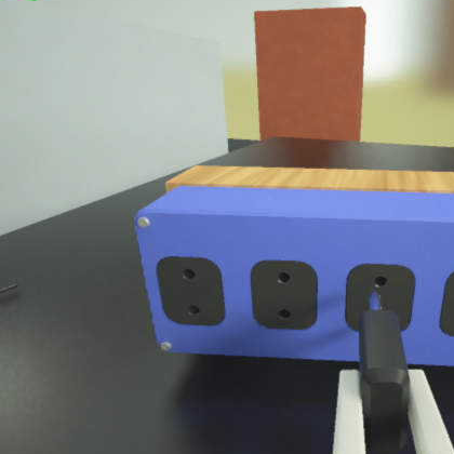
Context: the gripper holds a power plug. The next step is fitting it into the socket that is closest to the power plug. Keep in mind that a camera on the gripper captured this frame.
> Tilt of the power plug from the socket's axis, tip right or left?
Right

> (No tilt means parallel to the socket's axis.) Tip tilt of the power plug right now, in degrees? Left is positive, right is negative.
-2°

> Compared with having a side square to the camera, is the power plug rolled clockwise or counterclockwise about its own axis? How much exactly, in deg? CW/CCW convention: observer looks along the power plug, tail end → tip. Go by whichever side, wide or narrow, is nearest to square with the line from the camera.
5° clockwise

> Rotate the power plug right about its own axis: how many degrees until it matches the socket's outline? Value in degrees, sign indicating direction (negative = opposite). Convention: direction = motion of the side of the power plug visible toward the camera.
4

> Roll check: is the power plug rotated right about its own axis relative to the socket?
No

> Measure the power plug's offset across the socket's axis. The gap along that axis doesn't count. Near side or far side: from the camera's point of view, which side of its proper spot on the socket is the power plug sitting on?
Far side

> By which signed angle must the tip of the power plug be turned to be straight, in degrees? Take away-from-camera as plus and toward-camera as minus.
+3°

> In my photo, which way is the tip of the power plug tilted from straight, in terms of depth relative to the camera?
Toward the camera

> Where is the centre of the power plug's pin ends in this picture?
(374, 313)

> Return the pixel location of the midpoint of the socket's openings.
(379, 300)

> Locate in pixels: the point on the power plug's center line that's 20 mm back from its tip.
(378, 354)

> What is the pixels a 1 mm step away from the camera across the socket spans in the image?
1.9

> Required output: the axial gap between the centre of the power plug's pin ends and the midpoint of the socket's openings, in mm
6

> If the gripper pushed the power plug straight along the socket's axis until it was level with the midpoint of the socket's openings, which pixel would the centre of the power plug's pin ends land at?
(372, 303)

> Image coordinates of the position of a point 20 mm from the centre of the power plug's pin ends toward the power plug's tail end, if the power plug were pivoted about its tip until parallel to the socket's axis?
(380, 352)
